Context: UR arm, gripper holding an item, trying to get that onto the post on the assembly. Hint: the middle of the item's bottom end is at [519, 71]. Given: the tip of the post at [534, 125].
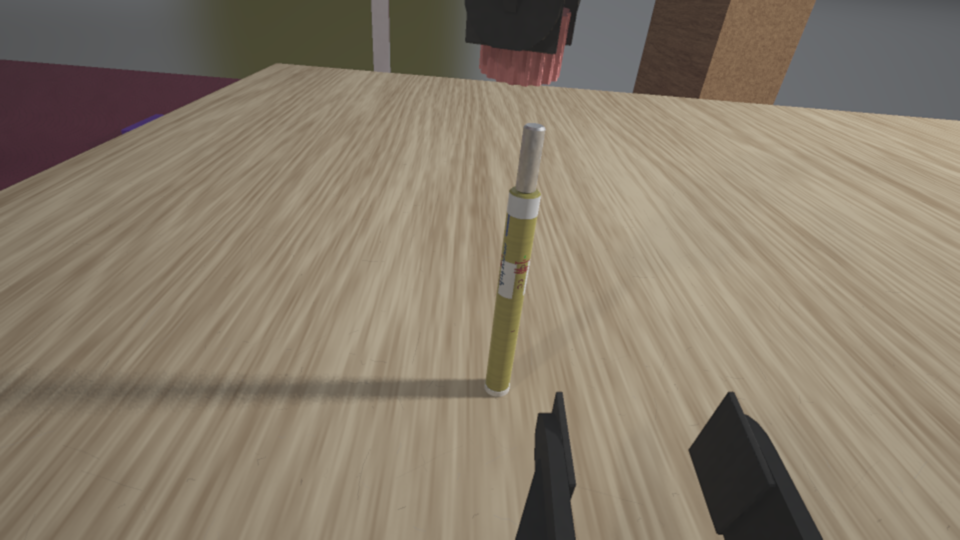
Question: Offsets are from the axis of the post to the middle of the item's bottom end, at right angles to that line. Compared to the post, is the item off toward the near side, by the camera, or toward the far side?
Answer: Toward the far side, 4.0 mm.
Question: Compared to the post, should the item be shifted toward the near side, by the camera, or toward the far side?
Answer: Toward the near side, 4.0 mm.
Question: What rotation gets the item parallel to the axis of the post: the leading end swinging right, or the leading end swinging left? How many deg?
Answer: Right, 1°
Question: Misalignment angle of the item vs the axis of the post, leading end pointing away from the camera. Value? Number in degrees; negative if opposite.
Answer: 10
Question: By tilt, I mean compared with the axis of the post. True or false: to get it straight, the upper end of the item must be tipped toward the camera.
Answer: False
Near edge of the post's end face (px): [534, 127]
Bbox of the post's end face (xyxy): [526, 122, 543, 127]
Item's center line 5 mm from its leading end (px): [521, 52]
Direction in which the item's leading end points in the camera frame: [-0.07, 0.73, 0.67]
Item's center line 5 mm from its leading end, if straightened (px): [521, 51]
